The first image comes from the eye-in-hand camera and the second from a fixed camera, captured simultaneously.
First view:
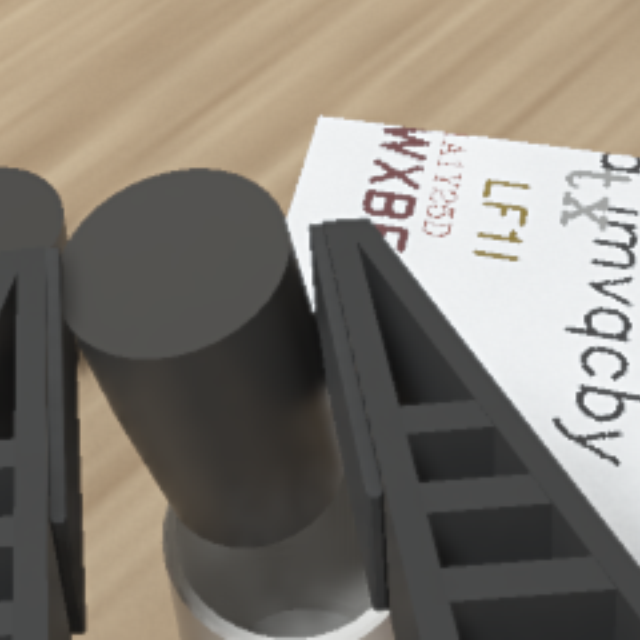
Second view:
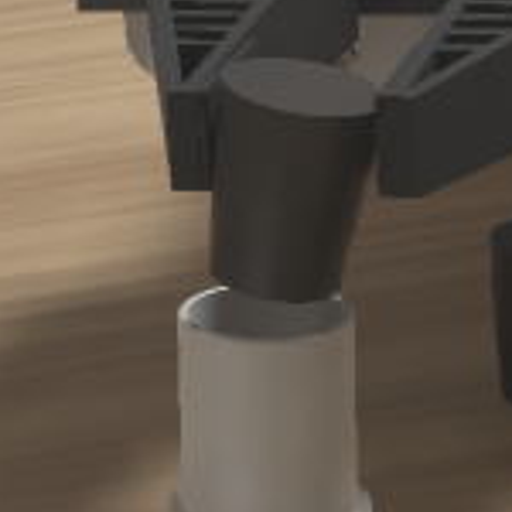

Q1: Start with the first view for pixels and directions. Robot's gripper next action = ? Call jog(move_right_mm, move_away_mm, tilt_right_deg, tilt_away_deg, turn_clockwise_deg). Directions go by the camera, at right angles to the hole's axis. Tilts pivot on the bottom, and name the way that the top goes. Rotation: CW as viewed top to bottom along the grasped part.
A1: jog(2.0, -3.0, 10, -1, 0)

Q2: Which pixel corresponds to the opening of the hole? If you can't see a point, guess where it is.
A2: (285,531)

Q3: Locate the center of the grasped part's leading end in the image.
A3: (253,461)

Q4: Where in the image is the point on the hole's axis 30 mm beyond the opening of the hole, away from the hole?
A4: (252,303)

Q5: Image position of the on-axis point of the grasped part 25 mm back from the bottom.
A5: (177,275)

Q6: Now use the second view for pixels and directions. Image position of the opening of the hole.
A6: (265,311)

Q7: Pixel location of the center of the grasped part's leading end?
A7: (274,275)

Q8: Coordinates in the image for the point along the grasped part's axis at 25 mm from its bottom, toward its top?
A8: (301,102)

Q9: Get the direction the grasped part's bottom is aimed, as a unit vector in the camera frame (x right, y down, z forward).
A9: [-0.10, 0.94, 0.31]

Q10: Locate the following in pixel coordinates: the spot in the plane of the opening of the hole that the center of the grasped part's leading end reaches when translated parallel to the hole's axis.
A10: (275,319)

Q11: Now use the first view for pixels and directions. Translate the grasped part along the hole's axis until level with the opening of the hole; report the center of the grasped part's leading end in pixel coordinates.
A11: (260,505)
